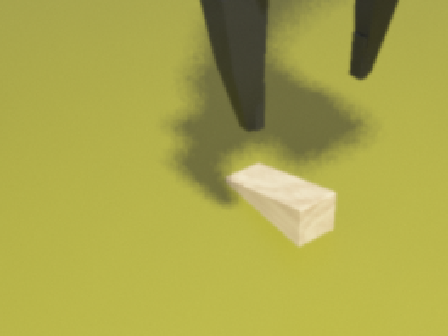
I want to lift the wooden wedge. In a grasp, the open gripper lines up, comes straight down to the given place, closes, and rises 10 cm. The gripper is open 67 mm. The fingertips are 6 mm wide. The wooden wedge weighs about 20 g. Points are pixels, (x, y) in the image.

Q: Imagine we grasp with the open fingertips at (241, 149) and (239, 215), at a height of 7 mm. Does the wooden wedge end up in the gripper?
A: No
